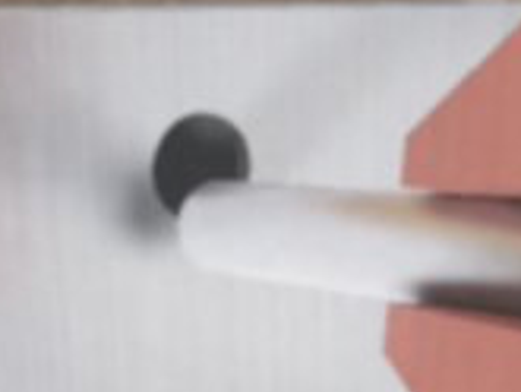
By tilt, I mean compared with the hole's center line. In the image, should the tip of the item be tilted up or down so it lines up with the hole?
up
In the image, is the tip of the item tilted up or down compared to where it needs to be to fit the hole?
down
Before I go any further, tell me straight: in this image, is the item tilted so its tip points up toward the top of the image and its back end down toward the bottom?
No
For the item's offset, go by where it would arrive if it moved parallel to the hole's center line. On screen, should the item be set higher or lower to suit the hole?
higher
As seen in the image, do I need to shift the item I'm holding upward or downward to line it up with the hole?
upward
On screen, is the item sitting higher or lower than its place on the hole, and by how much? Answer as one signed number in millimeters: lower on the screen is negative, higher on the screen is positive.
-4.1 mm
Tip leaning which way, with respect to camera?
Away from the camera.
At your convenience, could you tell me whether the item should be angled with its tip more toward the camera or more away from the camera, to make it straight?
Toward
